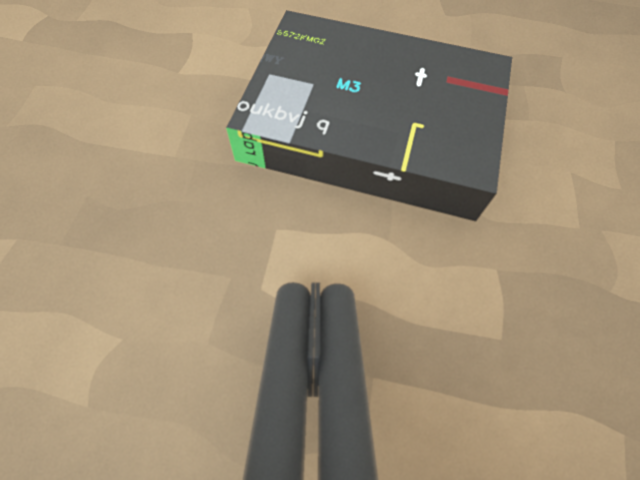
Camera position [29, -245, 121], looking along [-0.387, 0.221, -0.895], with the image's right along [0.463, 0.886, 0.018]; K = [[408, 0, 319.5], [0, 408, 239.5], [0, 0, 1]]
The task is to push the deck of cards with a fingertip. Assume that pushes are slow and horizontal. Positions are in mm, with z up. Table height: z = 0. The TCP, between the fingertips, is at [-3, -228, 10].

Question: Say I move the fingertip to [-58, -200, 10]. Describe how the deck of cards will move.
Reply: It slides, and turns clockwise by about 15° (seen from above).
